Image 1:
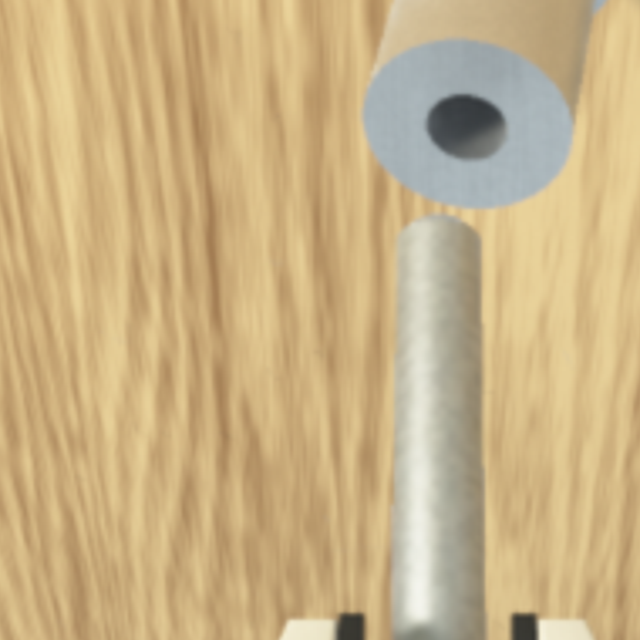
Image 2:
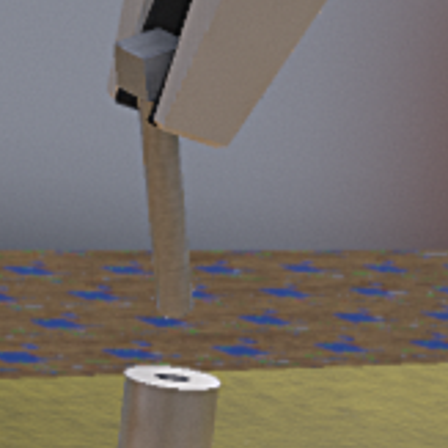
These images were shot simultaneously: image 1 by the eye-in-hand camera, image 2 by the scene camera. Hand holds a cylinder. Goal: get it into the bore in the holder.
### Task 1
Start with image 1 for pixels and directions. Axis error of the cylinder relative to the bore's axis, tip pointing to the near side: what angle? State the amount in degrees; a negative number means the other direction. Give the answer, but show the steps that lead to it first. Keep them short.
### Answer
If it were straight, the cylinder would be seen about 43° from end-on
It's seen about 60° from end-on
Its back end leans 60 - 43 = 17° to the far side, so its tip points to the near side
Answer: 17
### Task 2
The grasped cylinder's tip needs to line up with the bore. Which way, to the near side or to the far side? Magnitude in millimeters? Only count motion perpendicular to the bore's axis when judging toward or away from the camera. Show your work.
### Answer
Image 1: tip at (438, 227), bore at (467, 127)
Image 2: tip at (176, 313), bore at (172, 377)
Let g be the gap along the axis, d the offset away from image 1's camera, and s the offset to the right in image 1
s ≈ -0.4 mm
In image 1 it looks 9.3 mm out along the axis: 0.63 g + 0.77 d = 9.3
In image 2 it looks 13.6 mm out along the axis: 0.98 g - 0.09 d - 0.19 s = 13.6
Solving: g = 13.9 mm, d = 0.7 mm
Answer: 0.7 mm to the near side
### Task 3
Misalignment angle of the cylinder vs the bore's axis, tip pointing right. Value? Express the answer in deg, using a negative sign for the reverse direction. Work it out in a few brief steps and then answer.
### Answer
Tip at (438, 227)
30 mm back along its center line: (438, 539)
If it were straight, that would be at (379, 478)
The difference has a component of 73.3 px right
At about 12.23 px/mm, that's 73.3 / 12.23 = 6.0 mm
Its back end leans asin(6.0 / 30) = 12° that way, so its tip points left
Answer: -12
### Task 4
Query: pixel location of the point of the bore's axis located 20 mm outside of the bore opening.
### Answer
(434, 269)
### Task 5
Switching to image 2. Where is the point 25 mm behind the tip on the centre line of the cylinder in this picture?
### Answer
(166, 207)
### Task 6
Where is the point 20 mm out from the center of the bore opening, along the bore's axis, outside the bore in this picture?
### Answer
(183, 285)
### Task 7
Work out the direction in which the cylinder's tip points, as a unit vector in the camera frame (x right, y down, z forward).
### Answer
[0.07, 0.82, 0.57]
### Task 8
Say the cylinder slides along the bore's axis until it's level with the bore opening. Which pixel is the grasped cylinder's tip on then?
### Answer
(168, 377)
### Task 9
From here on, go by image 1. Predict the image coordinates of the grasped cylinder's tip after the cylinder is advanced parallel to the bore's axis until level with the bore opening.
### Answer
(461, 132)
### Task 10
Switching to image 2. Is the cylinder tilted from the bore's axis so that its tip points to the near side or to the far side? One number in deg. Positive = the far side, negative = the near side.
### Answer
18
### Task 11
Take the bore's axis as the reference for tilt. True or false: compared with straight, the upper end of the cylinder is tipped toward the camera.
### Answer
True
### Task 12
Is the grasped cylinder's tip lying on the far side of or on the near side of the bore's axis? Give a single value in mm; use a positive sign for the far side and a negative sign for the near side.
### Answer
0.1
